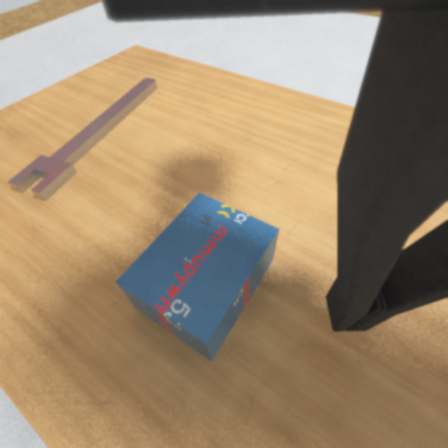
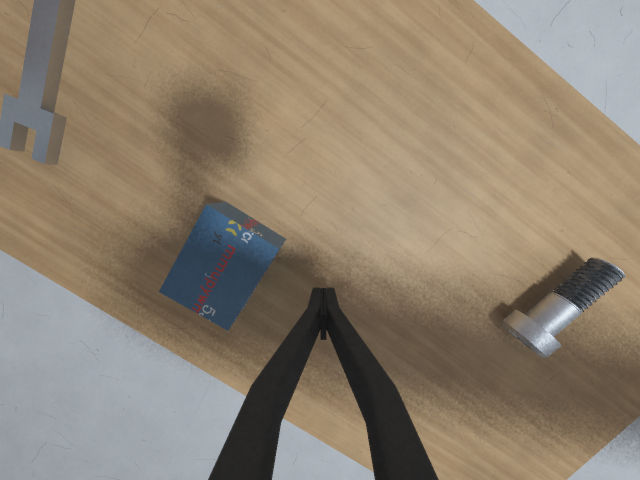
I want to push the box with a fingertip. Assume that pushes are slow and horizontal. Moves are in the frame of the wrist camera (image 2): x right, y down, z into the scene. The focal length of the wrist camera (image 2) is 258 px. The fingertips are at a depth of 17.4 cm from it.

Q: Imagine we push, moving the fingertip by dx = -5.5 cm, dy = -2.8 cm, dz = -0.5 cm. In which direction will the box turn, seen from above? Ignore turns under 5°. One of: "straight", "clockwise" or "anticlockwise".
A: anticlockwise
